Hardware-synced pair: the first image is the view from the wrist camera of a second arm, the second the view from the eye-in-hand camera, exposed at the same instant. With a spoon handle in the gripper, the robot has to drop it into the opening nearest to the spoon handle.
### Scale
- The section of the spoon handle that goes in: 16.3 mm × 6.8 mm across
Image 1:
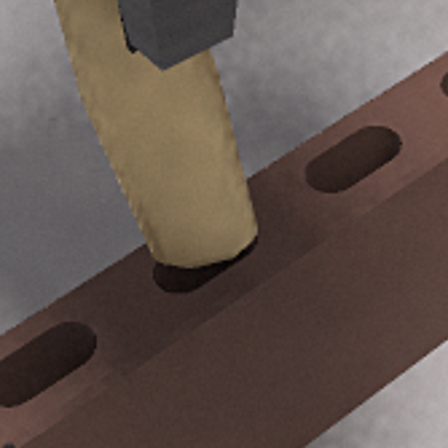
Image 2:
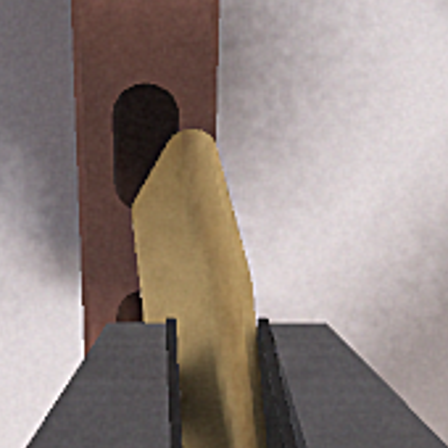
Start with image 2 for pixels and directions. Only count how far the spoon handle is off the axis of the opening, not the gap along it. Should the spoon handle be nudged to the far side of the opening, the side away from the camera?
No
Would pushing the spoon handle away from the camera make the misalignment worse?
Yes
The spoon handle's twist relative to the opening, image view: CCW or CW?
CW
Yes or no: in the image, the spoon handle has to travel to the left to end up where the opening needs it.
Yes
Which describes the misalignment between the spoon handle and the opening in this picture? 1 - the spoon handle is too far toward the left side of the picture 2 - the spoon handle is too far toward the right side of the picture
2
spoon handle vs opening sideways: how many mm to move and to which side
3.4 mm, left
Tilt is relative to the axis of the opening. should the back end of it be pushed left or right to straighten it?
left
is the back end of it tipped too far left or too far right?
right
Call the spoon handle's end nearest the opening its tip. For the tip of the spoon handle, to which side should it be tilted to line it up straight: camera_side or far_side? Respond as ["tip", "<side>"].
["tip", "far_side"]
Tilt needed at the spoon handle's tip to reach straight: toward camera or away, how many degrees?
Away, 6.2°
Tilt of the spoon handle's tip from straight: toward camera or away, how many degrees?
Toward, 6.2°
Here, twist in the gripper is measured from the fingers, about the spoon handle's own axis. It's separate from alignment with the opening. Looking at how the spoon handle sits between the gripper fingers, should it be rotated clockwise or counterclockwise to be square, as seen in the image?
Counterclockwise
